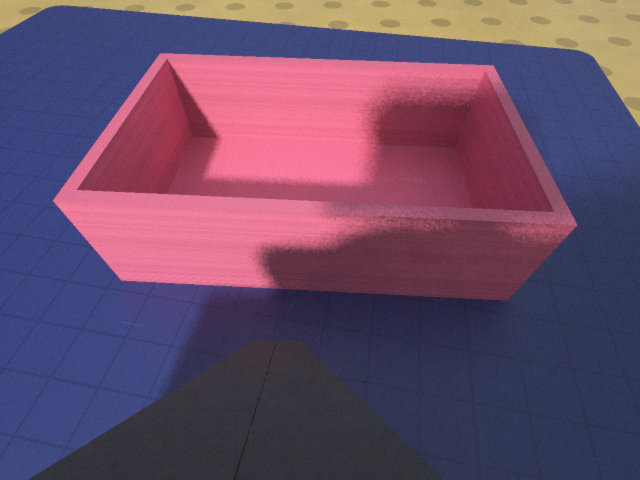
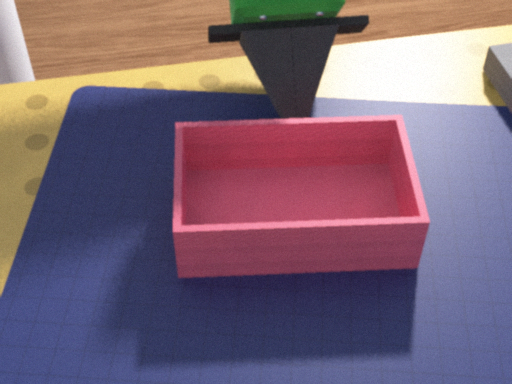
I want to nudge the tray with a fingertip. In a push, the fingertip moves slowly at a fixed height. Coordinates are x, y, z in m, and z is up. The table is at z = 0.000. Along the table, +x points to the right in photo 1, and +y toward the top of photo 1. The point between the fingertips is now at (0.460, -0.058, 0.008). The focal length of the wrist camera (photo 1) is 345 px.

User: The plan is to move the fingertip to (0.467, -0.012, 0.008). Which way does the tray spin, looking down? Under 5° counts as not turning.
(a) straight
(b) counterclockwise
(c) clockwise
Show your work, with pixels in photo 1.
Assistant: The push goes from (277, 359) to (308, 227).
In photo 1, it goes mostly up.
The center of mass is at (318, 177). Projected to the push's height, it's at (318, 189).
The push's line passes through the center of mass.
Pushing up, through the center of mass, slides it with almost no turn.
Answer: a
